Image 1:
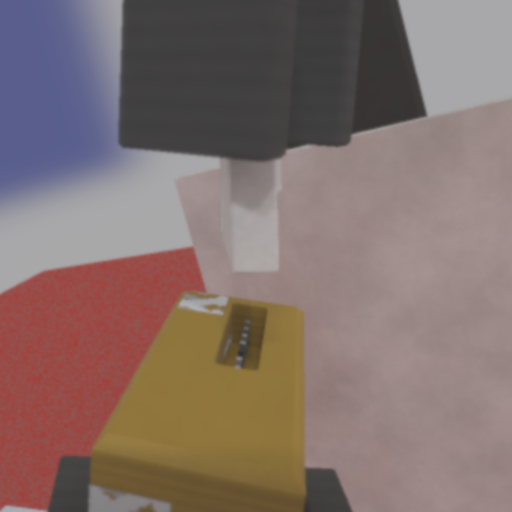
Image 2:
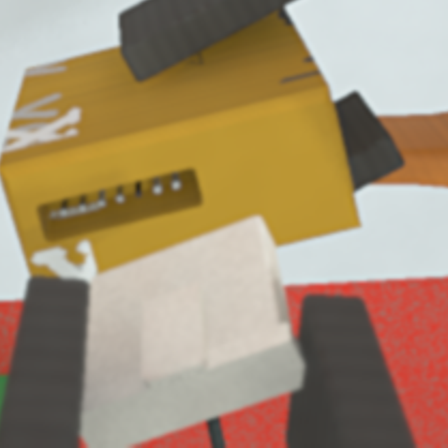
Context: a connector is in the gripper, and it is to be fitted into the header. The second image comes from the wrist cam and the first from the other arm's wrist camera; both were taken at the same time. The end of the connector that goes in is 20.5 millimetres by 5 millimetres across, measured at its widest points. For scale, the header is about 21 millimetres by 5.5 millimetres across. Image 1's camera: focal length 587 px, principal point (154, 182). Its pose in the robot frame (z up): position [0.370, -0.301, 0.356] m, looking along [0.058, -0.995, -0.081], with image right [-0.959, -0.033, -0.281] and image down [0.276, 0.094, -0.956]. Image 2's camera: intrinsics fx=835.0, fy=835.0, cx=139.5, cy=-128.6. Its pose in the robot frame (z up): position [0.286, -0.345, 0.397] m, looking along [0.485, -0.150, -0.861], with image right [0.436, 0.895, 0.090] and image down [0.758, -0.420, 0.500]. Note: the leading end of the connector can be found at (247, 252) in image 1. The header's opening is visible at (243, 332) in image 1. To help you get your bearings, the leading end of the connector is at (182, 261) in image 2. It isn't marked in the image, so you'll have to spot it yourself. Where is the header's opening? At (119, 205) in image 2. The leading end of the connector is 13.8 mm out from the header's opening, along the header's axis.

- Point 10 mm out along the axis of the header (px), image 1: (250, 264)
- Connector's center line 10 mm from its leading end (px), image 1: (244, 172)
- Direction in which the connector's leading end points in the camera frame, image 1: [0.05, 0.99, 0.11]
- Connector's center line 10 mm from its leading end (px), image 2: (186, 336)
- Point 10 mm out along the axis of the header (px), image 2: (119, 254)
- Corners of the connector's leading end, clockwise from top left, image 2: (89, 276), (259, 213), (276, 247), (108, 308)
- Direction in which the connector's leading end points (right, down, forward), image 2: [0.00, -0.30, 0.95]
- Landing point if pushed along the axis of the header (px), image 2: (175, 193)
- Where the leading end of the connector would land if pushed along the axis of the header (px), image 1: (237, 355)
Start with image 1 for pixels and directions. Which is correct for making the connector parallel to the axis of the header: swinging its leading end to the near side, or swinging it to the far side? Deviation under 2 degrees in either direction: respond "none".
Far side
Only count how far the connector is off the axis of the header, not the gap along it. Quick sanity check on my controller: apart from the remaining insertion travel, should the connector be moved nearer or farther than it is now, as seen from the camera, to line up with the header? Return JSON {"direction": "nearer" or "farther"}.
{"direction": "farther"}
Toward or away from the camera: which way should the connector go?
Away from the camera
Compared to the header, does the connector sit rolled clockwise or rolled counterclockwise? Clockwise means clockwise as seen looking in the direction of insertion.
Counterclockwise
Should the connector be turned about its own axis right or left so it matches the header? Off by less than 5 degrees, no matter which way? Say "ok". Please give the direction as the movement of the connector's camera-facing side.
Left
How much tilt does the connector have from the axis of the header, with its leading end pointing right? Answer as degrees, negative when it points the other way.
+7
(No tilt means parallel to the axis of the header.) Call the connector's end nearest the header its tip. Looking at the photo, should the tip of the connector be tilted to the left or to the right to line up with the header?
To the left.
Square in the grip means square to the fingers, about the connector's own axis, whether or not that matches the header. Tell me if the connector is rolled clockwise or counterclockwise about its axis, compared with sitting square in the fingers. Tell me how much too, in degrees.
29 degrees counterclockwise
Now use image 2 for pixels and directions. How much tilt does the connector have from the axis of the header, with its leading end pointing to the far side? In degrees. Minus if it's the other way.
-8
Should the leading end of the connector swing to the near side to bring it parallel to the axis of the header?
No
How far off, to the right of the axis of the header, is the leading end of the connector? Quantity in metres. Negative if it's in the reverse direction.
+0.0071
